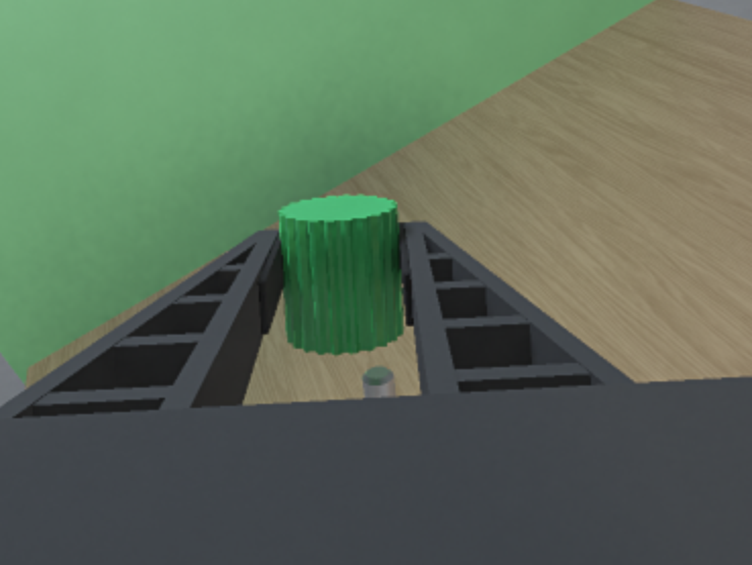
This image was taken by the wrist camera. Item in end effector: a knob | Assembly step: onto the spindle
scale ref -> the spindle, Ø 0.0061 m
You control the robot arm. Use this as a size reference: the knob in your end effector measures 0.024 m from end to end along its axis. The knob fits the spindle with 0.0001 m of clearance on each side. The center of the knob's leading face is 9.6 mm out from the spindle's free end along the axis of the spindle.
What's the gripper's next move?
Swing the knob's tail end 4° left and 9° toward the camera, pivoting on its leading end. Move the knob 5.1 mm right and 0.6 mm away from the camera. Then slide it straight on.

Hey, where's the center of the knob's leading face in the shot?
(345,332)

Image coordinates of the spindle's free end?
(377,372)

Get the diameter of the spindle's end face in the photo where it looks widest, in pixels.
23 px

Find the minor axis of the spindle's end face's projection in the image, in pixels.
12 px

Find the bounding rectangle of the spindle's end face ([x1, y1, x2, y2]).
[366, 366, 388, 378]

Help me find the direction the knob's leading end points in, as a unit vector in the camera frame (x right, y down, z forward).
[0.05, 1.00, 0.07]

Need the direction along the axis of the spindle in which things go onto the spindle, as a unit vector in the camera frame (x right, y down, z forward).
[0.10, 0.97, 0.23]

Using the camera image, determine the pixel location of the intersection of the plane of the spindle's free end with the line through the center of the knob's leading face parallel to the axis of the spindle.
(351,378)
